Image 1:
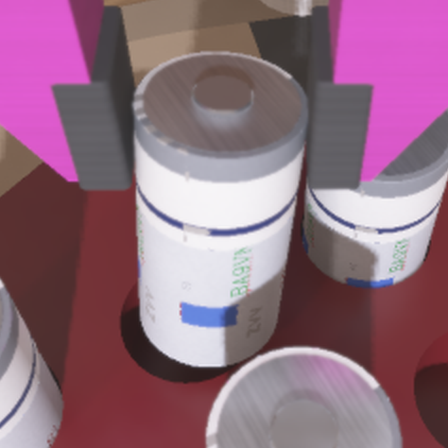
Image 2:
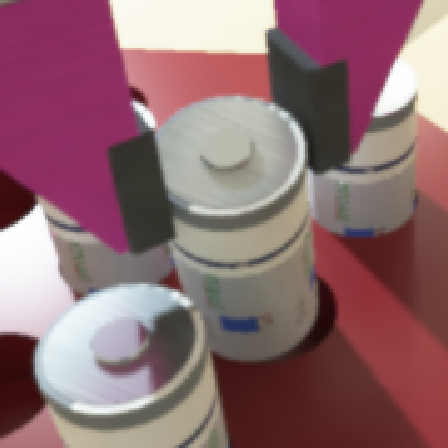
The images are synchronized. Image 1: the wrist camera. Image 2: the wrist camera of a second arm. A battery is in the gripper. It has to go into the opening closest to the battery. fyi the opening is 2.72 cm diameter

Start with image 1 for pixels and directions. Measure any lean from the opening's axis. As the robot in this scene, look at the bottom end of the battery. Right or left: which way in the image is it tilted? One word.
left

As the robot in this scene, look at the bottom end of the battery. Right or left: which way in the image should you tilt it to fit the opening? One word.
right

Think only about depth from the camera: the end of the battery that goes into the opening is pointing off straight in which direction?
Toward the camera

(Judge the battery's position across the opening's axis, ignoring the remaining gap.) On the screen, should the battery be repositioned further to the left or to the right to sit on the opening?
It should be repositioned further to the left.

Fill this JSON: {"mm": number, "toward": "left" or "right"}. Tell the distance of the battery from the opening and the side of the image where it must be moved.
{"mm": 3.7, "toward": "left"}

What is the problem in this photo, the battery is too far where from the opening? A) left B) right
B

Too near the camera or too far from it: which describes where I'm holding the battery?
Too near the camera.

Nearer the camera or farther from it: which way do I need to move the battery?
Farther from it.
